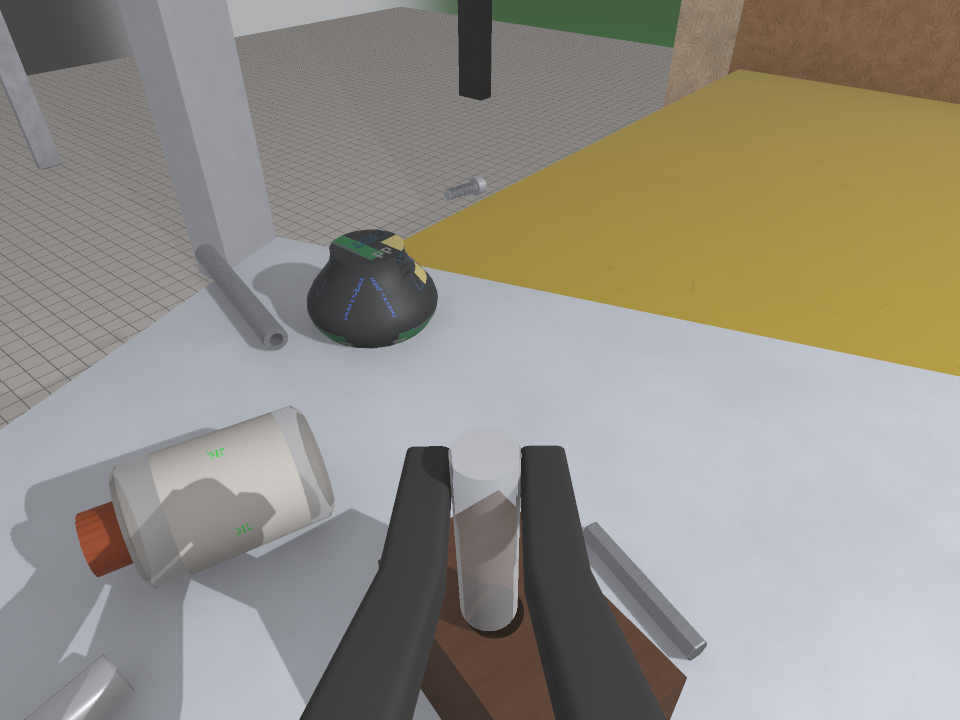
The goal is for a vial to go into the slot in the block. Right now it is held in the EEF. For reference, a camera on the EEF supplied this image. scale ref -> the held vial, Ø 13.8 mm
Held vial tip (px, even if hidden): (488, 606)
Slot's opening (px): (494, 610)
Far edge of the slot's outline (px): (495, 584)
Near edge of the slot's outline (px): (493, 638)
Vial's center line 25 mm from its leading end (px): (487, 544)
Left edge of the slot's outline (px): (464, 609)
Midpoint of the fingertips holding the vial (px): (485, 462)
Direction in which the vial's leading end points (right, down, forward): [0.02, 0.78, 0.63]
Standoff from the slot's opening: 1.9 mm
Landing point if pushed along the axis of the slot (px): (488, 610)

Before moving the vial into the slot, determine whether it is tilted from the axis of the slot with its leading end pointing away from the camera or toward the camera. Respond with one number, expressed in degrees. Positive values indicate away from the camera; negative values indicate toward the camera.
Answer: 1

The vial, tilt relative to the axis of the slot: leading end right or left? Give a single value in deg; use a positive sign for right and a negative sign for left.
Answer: 1

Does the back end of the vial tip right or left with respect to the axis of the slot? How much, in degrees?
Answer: 1 deg left

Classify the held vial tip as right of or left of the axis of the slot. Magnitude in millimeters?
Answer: 1.4 mm left
